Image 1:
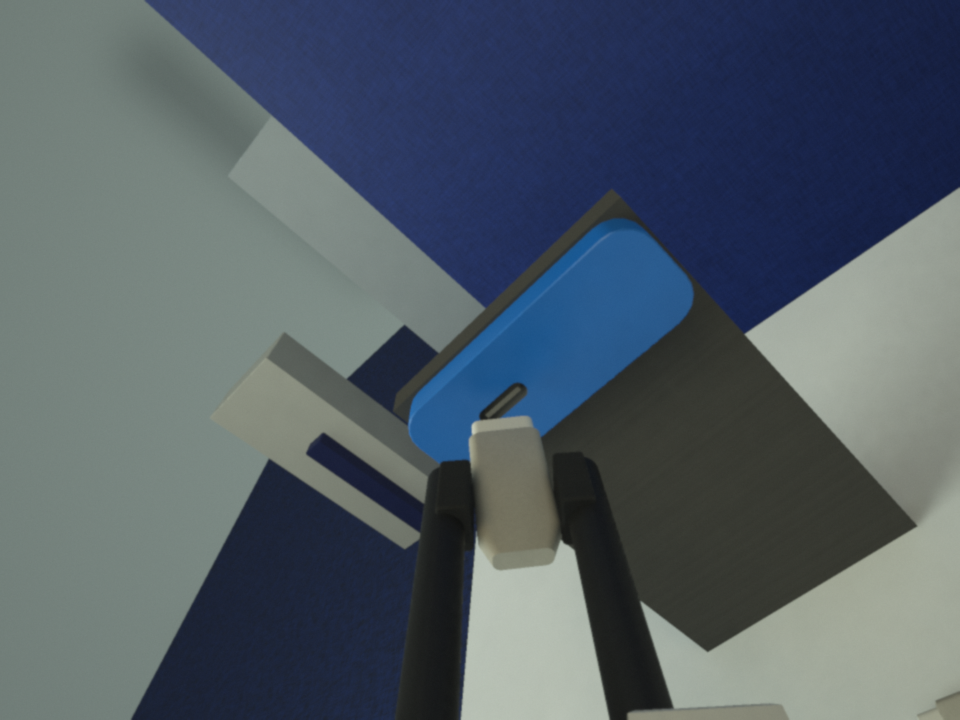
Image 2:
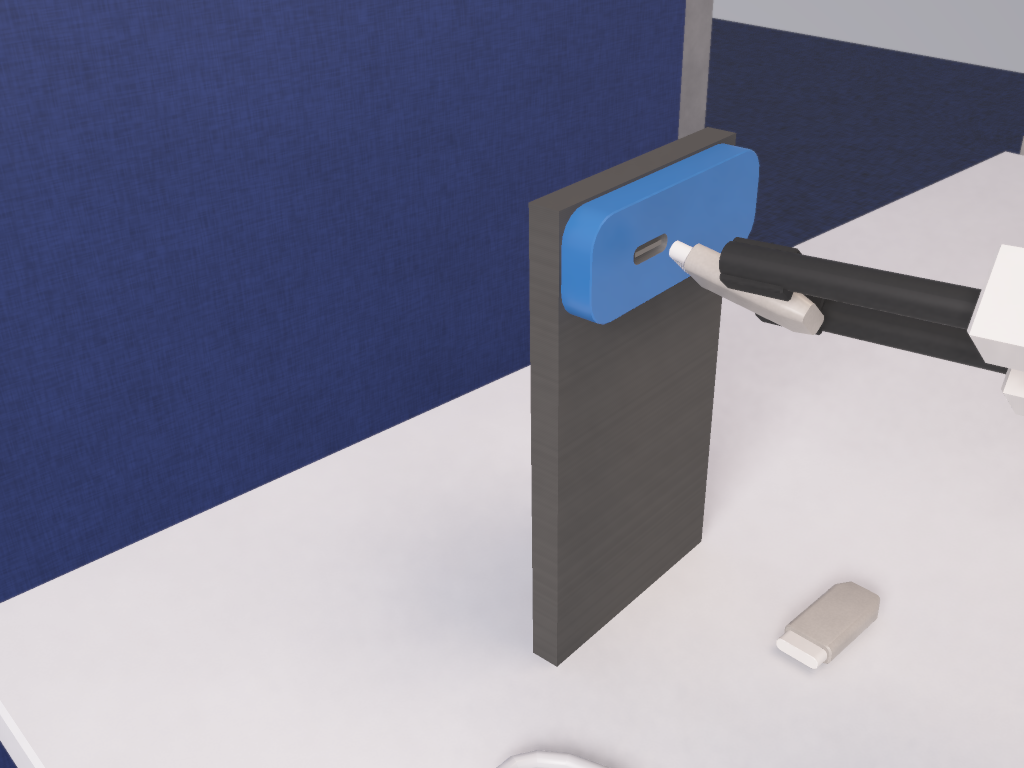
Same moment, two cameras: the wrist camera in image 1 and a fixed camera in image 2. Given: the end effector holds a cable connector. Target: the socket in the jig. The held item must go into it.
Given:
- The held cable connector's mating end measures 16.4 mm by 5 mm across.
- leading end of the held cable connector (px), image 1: (501, 424)
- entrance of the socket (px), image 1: (503, 404)
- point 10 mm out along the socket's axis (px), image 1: (505, 423)
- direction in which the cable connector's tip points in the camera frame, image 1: [-0.08, -0.57, 0.82]
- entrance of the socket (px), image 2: (650, 249)
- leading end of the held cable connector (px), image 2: (681, 256)
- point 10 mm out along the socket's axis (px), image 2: (679, 257)
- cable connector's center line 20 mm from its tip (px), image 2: (739, 284)
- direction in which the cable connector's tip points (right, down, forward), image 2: [-0.71, -0.44, 0.55]
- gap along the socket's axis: 10.9 mm
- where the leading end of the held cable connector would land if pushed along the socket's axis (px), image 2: (649, 247)
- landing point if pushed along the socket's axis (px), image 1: (499, 403)
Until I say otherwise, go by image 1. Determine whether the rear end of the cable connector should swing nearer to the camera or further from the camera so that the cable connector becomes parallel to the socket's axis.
nearer
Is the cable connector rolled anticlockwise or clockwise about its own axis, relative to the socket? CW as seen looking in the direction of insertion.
clockwise
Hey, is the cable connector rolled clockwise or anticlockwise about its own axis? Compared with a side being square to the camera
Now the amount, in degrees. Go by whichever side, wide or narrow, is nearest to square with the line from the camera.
4° clockwise
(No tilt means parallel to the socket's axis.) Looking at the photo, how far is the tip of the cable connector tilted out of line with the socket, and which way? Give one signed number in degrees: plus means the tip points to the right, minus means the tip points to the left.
-2°
